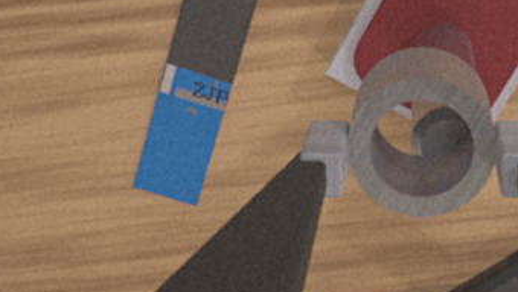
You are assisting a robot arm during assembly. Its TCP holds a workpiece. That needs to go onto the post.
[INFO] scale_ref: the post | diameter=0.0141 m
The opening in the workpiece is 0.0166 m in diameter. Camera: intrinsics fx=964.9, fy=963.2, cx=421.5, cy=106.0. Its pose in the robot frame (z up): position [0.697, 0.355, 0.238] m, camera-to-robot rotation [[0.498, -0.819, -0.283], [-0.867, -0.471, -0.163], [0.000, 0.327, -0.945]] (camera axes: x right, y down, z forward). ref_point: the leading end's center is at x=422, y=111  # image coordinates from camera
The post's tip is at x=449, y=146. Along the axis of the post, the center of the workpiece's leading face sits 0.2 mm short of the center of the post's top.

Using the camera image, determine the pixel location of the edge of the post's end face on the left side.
x=420, y=147
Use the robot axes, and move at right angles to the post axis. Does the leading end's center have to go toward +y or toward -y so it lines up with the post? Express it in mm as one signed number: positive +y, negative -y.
-7.6
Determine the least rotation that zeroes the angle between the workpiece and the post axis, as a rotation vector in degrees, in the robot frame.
[0, 0, 0]
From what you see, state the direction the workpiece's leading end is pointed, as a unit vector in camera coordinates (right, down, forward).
[0.00, -0.33, 0.95]
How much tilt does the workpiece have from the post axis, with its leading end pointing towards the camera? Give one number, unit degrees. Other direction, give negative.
0
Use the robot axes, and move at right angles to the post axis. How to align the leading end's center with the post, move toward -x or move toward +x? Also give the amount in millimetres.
3.3 mm -x
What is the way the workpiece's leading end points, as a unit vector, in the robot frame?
[0.00, 0.00, -1.00]
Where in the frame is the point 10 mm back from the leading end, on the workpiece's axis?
x=422, y=131
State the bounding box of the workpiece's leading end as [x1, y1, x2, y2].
[355, 47, 488, 173]
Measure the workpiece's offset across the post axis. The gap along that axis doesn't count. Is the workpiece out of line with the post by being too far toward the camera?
Yes
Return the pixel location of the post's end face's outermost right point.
x=478, y=145
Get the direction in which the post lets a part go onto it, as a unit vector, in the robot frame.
[0.00, 0.00, -1.00]
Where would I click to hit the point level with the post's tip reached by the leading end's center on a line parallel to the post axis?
x=422, y=111
